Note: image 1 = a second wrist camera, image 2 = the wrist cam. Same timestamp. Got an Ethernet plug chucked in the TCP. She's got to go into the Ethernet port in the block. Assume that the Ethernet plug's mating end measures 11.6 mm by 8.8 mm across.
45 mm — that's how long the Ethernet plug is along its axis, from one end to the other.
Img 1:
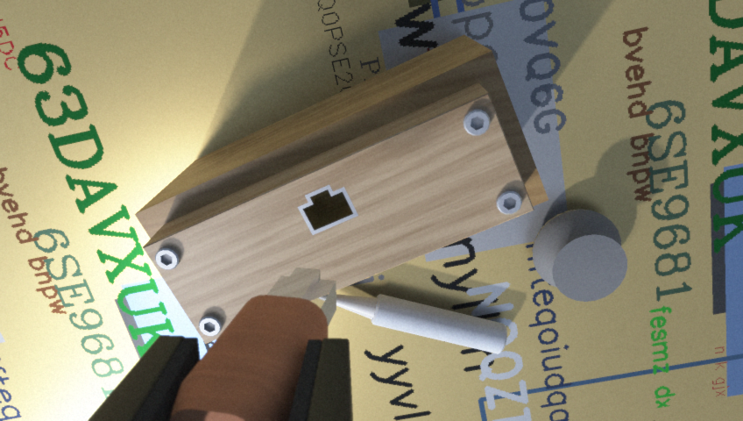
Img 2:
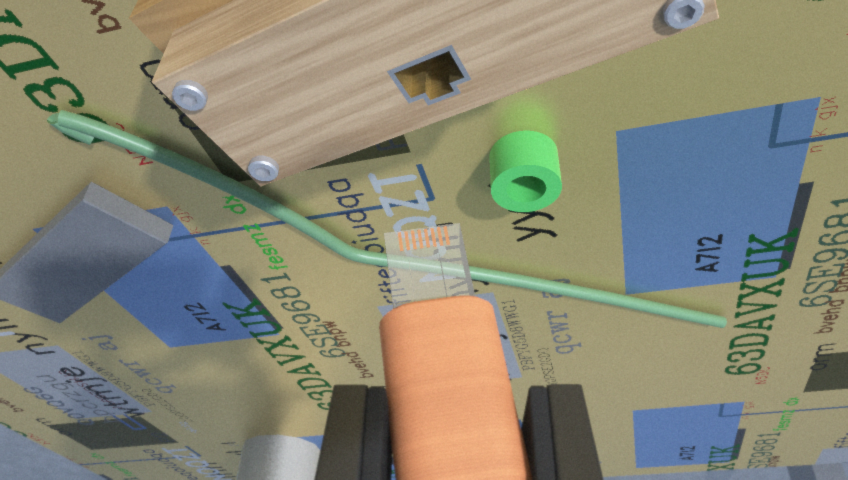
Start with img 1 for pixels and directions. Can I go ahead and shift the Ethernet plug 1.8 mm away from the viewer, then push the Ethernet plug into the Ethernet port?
No. That move goes the wrong way. Tilt the Ethernet plug's back end 9° to the right, pivoting on its tip. Twist it 25° anticlockwise, as seen from its back end. Shift the Ethernet plug 1.8 mm toward the viewer. Then guide it straight in.
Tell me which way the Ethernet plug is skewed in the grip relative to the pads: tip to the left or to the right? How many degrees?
9° right
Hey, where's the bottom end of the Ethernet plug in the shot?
(309, 292)
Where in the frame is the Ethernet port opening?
(328, 211)
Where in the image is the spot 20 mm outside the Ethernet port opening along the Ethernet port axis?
(320, 240)
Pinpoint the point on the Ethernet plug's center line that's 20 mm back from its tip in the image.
(276, 344)
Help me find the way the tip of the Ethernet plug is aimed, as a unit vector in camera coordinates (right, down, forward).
[0.18, -0.33, 0.93]
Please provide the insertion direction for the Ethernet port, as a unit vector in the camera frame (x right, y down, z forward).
[0.02, -0.35, 0.94]
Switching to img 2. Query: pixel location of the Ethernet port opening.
(429, 75)
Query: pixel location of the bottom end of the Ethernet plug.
(422, 239)
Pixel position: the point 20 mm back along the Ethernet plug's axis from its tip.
(441, 354)
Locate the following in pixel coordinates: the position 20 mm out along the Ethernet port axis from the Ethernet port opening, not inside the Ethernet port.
(426, 147)
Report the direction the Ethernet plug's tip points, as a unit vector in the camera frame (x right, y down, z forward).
[-0.14, -0.79, 0.60]
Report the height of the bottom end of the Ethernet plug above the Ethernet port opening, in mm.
42.2
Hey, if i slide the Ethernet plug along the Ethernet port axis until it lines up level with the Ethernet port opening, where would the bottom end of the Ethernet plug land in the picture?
(429, 67)
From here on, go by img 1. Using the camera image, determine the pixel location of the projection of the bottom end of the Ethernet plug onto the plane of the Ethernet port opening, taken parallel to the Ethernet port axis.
(328, 217)
